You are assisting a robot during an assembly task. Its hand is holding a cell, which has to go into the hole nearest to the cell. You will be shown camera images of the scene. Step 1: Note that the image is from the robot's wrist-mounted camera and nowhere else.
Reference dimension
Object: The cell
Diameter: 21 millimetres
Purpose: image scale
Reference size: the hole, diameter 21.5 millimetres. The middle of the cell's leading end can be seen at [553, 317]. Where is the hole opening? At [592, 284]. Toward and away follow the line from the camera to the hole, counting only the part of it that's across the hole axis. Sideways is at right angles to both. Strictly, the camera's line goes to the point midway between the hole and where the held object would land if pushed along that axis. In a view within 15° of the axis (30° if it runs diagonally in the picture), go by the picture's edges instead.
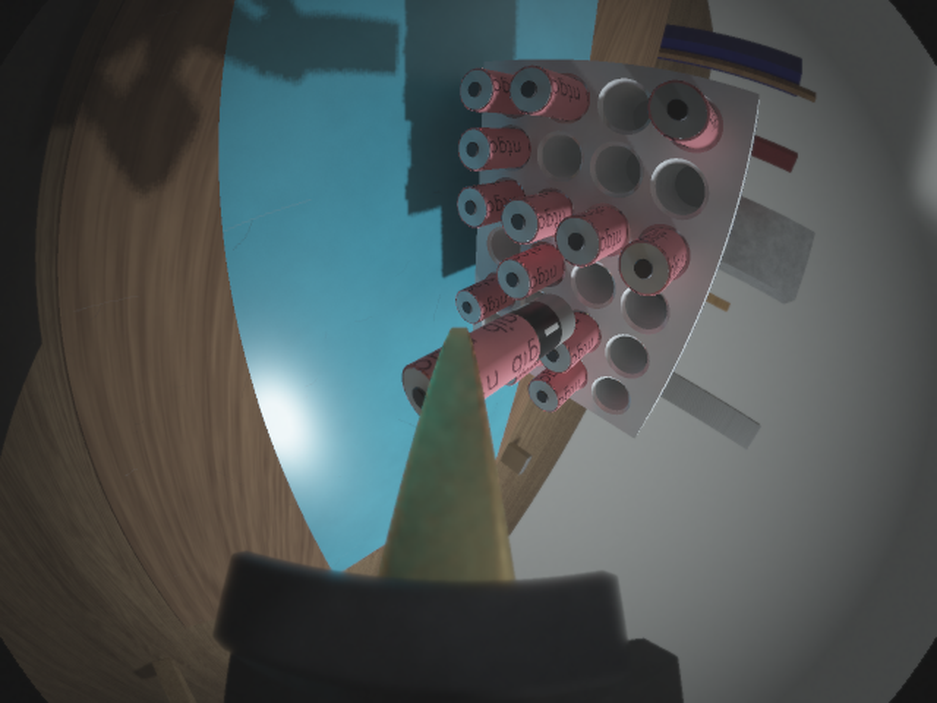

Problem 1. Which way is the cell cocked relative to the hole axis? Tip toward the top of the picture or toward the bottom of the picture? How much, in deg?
down, 2 deg

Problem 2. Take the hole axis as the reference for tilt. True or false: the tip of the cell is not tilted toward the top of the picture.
True

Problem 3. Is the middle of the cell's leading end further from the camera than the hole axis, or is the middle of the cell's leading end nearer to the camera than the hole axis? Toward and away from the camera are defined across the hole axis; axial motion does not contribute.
further

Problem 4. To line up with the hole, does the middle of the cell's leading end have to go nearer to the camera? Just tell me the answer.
yes

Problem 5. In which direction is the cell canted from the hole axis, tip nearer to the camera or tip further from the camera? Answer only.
further

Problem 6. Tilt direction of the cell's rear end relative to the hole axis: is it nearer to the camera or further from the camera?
nearer
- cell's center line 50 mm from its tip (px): [470, 368]
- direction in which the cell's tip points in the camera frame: [0.70, -0.39, 0.60]
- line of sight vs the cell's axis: 38 deg
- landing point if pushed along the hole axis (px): [591, 291]
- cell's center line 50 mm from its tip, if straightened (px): [470, 374]
